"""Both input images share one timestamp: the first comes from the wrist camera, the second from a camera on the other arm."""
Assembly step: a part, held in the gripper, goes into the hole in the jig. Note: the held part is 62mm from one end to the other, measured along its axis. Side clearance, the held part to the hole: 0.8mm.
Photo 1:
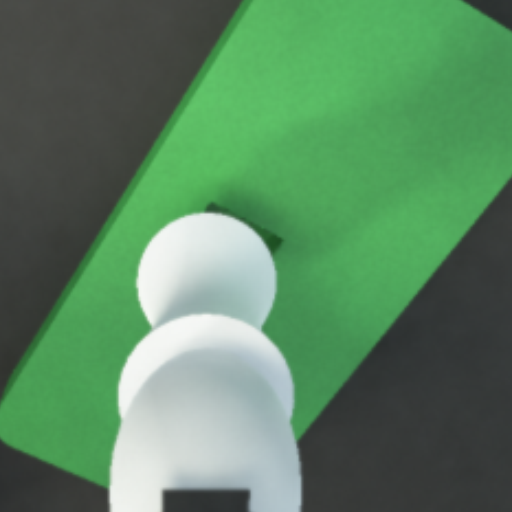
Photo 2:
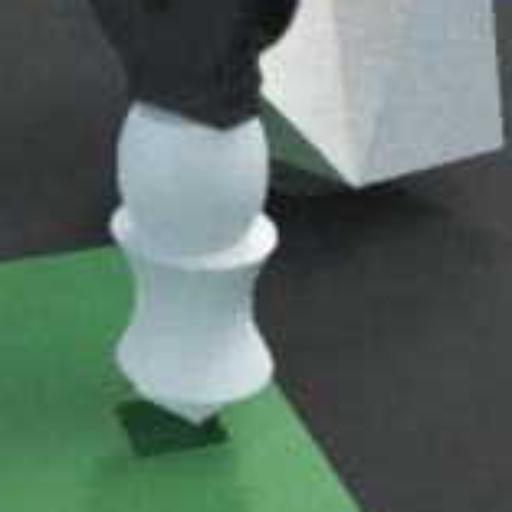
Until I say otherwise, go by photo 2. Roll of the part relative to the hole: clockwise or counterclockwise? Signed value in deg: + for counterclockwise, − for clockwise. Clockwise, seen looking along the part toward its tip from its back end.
30.2
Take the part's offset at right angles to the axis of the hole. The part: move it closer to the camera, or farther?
Closer
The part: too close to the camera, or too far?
Too far
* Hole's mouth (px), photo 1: [225, 253]
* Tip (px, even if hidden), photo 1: [207, 261]
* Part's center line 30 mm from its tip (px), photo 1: [206, 437]
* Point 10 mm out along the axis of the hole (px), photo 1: [227, 295]
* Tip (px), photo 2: [193, 391]
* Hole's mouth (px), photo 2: [170, 422]
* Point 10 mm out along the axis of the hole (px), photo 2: [169, 362]
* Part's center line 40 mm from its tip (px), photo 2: [192, 122]
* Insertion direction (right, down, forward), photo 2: [-0.02, 0.83, 0.56]
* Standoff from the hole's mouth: 4.7 mm
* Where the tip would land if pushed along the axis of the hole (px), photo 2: [193, 418]
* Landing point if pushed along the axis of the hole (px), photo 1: [207, 243]
